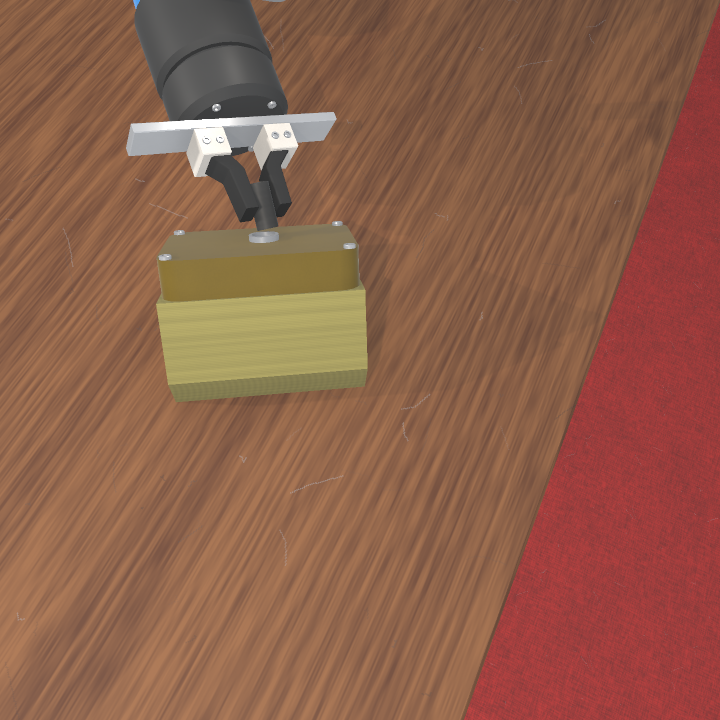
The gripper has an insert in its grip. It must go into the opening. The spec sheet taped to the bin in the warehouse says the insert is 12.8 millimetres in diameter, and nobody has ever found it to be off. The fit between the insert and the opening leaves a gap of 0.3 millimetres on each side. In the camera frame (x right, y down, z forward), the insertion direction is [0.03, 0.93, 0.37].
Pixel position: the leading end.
(268, 228)
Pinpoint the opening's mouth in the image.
(263, 234)
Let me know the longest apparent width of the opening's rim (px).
23
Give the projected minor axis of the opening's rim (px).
5
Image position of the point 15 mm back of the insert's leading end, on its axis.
(262, 203)
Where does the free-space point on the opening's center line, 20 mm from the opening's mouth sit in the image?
(260, 199)
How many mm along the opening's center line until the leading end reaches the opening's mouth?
1.7 mm
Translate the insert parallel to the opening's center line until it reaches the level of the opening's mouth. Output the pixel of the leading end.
(268, 231)
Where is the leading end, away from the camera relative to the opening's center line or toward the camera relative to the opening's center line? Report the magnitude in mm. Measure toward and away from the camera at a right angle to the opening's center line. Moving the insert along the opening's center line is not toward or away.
Unclear from this view: somewhere between 2.0 mm away and 14.0 mm away. I'd look again from closer, or from another side.
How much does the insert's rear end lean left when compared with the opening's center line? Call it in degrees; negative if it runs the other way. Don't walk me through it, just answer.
9
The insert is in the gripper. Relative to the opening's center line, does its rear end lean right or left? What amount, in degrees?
9° left
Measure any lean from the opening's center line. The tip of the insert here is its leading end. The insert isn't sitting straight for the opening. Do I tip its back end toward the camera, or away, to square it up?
Toward
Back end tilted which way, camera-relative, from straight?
Away from the camera.
